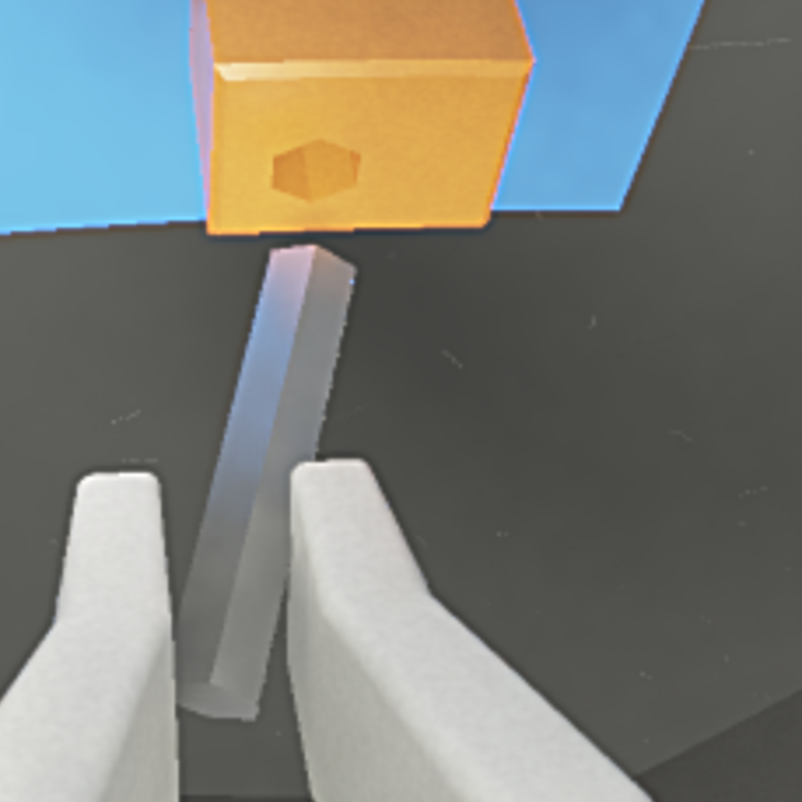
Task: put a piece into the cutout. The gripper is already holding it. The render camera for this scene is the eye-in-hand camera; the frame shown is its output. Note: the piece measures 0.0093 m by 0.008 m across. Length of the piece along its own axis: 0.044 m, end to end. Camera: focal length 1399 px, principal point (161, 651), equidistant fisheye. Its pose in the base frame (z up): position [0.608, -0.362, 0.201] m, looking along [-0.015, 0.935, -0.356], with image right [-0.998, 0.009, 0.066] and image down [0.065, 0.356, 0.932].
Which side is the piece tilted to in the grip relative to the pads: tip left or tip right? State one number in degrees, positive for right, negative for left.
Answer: 18
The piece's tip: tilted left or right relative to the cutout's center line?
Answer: right
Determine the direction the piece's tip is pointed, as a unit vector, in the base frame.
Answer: [-0.30, -0.03, -0.95]
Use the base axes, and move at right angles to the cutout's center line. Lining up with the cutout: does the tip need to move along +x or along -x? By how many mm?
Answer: -x, 1.3 mm
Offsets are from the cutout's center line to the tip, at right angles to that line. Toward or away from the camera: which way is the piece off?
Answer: Away from the camera
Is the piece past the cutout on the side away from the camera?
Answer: Yes
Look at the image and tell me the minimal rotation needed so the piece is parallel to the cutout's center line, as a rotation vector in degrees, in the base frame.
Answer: [1, -18, 0]
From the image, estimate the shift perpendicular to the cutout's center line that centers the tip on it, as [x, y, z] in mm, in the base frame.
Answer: [-1.3, -3.6, 0.0]
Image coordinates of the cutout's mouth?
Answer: (315, 171)
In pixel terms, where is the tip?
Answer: (312, 273)
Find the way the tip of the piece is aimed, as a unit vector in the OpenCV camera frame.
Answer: [0.24, -0.92, 0.32]
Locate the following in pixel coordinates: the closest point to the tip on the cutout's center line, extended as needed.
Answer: (328, 249)
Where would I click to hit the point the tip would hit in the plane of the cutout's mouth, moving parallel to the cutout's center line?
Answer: (299, 195)
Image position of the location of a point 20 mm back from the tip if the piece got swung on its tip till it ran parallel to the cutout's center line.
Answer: (338, 454)
